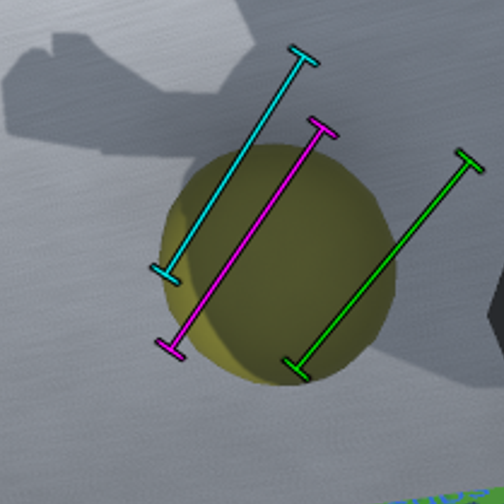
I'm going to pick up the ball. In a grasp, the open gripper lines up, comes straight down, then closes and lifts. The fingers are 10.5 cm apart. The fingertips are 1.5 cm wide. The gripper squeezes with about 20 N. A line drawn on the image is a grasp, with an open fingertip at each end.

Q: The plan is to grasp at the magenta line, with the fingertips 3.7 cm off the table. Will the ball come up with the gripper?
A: Yes.
